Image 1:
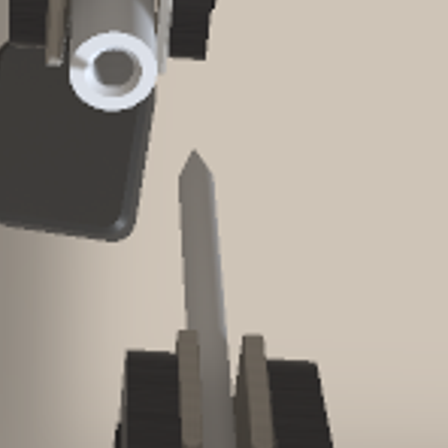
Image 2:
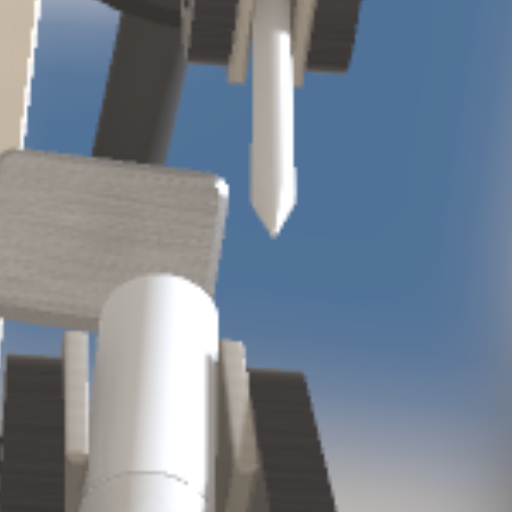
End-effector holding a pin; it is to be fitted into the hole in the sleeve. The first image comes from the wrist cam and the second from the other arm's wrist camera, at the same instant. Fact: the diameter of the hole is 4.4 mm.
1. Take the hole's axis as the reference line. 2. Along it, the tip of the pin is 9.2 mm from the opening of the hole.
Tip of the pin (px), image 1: (193, 151)
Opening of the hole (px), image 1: (113, 72)
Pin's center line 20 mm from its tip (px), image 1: (202, 272)
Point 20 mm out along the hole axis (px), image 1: (113, 178)
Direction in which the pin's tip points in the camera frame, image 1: [0.06, -0.68, 0.73]
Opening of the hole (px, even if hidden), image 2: (159, 324)
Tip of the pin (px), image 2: (273, 234)
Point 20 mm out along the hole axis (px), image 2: (167, 193)
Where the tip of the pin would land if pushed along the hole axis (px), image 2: (275, 297)
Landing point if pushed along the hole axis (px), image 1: (190, 104)
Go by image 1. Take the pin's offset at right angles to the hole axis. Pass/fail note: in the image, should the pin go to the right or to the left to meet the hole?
To the left
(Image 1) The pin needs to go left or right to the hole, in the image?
Left
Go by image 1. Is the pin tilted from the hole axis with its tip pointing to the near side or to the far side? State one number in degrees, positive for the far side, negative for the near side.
-1.0
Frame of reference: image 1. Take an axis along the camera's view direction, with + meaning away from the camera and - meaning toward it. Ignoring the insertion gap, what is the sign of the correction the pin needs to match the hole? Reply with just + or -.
-
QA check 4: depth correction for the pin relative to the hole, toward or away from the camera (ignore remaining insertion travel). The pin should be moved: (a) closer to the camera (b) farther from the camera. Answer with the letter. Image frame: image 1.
a
